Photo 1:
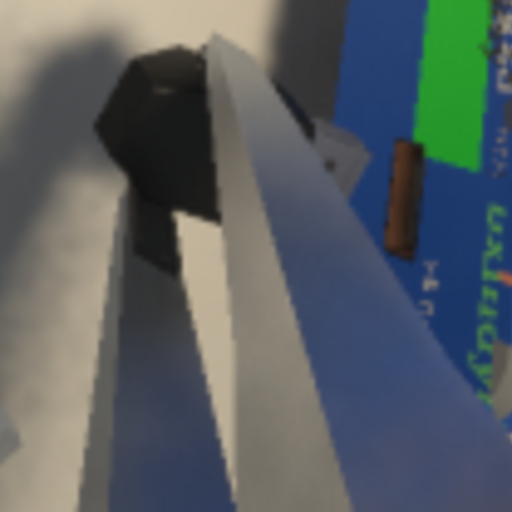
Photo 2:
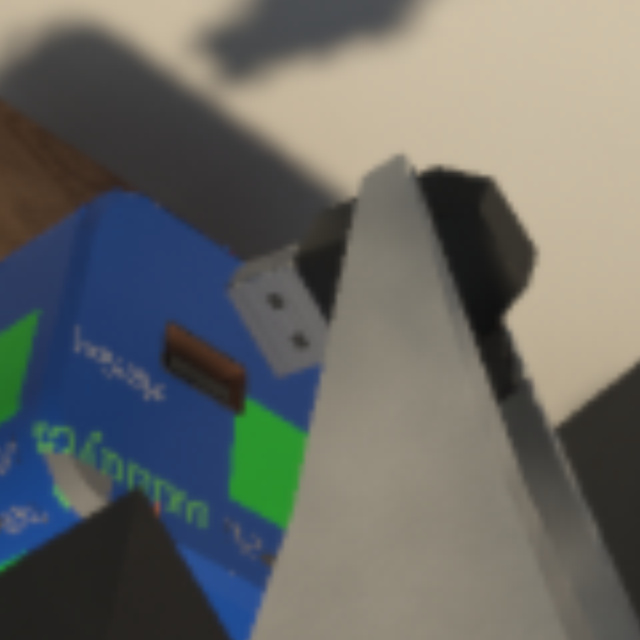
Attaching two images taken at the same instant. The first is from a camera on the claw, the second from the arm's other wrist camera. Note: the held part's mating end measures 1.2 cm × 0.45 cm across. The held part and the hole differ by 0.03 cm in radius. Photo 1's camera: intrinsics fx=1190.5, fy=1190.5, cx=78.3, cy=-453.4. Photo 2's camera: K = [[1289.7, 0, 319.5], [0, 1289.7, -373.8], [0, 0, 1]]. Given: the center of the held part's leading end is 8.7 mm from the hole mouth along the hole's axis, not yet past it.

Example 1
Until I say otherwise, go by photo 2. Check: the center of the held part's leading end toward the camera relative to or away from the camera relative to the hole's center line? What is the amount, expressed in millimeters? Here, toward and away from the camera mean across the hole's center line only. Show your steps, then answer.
Photo 2: leading end at x=257, y=321, hole at x=205, y=368
Photo 1: leading end at x=340, y=185, hole at x=404, y=198
Let g be the gap along the axis, d the offset away from photo 2's camera, and s the offset downward in photo 2
s ≈ -1.6 mm
In photo 2 it looks 7.4 mm out along the axis: 0.75 g + 0.66 d = 7.4
In photo 1 it looks 0.0 mm across the axis (down is positive): -0.79 d - 0.61 s = 0.0
Solving: g = 8.8 mm, d = 1.2 mm
Answer: away, 1.2 mm

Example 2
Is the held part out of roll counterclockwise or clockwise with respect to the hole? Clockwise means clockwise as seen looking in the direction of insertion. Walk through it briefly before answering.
Across its leading end, its midline runs from x=230, y=277 to x=283, y=365
Matched to the hole, that would run from x=224, y=295 to x=288, y=346
So it's rolled about 25° clockwise
Answer: clockwise

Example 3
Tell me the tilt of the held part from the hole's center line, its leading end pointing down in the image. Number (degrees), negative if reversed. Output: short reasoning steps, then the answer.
Leading end at x=257, y=321
30 mm back along its center line: x=469, y=245
If it were straight, that would be at x=450, y=211
The difference has a component of 39.3 px down in the image
At about 10.15 px/mm, that's 39.3 / 10.15 = 3.9 mm
Its tail end leans asin(3.9 / 30) = 7° that way, so its leading end points up in the image
Answer: -7

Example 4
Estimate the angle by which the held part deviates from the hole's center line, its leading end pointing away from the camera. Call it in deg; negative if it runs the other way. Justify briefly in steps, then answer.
If it were straight, the held part would be seen about 51° from end-on
It's seen about 53° from end-on
Its tail end leans 53 - 51 = 2° away from the camera, so its leading end points toward the camera
Answer: -2

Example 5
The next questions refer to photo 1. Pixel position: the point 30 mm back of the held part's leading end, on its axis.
x=157, y=118

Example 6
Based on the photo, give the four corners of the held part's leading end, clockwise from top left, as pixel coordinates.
x=354, y=132, x=374, y=155, x=326, y=239, x=308, y=214

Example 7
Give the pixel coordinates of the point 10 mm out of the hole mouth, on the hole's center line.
x=343, y=186

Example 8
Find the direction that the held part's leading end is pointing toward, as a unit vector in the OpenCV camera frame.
[0.80, 0.46, 0.38]

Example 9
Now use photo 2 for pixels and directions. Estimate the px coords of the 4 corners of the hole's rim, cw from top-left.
x=169, y=322, x=245, y=370, x=241, y=413, x=163, y=365

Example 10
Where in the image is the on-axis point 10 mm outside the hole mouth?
x=264, y=334

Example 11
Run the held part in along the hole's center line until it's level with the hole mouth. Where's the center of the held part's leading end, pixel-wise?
x=206, y=350

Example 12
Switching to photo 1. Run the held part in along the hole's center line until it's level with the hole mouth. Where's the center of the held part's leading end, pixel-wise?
x=393, y=195

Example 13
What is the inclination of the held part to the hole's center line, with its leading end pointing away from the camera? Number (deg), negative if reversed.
+5

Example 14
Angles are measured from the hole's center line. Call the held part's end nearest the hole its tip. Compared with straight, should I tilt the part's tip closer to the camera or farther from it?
Closer to the camera.
